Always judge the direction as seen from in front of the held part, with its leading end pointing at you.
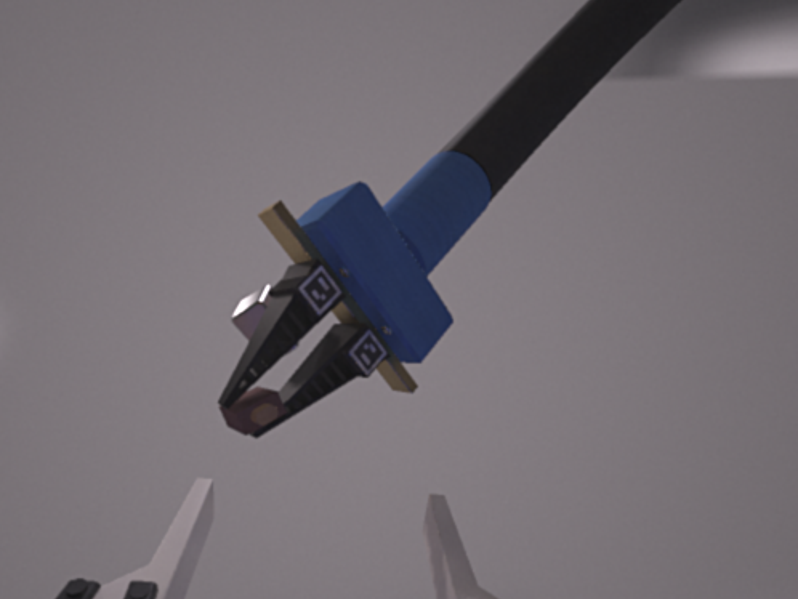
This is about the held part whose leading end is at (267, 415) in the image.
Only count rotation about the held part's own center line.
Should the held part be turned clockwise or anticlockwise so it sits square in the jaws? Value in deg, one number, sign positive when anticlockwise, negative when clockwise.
19

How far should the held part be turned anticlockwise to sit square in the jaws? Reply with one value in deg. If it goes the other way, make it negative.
19
